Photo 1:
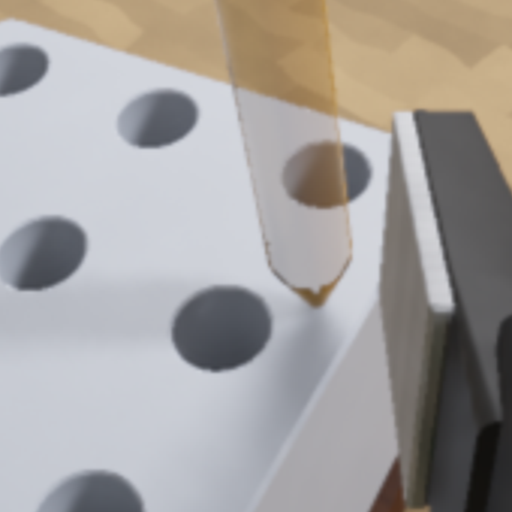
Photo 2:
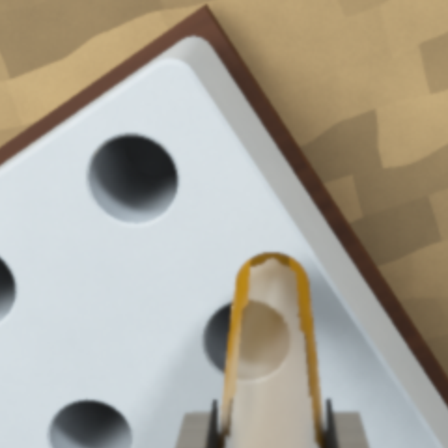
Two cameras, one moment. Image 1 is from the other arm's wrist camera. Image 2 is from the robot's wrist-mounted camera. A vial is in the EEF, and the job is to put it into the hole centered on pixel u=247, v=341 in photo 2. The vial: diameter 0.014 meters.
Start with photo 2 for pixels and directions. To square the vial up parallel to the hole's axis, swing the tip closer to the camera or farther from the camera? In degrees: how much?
2° farther
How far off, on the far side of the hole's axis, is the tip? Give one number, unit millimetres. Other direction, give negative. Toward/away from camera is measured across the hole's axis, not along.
-16.2
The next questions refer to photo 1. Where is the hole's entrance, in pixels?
[220, 326]
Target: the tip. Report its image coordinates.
[316, 299]
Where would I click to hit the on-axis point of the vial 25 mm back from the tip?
[301, 201]
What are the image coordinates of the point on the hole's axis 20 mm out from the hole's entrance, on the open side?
[204, 250]
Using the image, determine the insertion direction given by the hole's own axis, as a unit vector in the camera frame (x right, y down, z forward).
[0.09, 0.71, 0.70]
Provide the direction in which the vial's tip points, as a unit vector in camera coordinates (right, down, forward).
[0.12, 0.70, 0.71]
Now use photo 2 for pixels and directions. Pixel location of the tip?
[271, 267]
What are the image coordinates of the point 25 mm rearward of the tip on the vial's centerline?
[272, 311]
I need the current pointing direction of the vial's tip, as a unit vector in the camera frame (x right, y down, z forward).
[-0.01, -0.36, 0.93]
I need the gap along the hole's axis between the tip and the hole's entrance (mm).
1.8
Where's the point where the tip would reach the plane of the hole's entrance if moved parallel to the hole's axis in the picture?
[271, 264]
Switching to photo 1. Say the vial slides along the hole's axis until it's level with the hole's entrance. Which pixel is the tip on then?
[317, 306]
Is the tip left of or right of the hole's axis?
right
